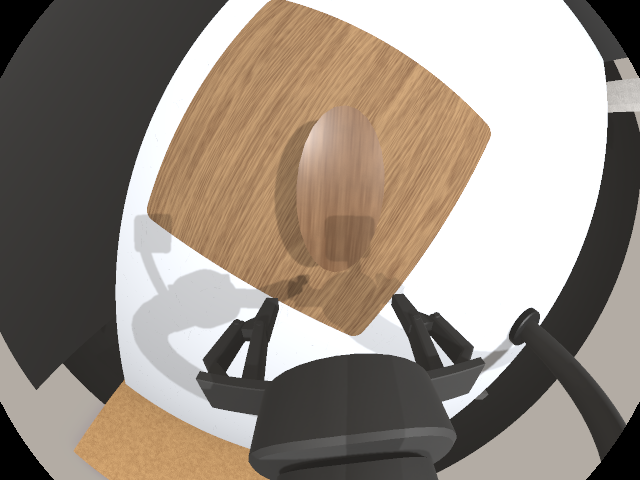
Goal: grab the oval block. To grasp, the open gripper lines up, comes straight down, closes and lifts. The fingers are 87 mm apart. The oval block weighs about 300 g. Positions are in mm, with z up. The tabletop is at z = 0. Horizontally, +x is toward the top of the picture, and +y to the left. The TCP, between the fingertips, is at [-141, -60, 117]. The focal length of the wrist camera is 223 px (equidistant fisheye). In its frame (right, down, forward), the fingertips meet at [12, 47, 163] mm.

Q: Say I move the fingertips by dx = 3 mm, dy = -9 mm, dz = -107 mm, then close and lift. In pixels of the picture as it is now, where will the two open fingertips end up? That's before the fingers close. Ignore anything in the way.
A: [301, 253] and [373, 252]

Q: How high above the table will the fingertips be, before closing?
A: 10 mm

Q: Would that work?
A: No.
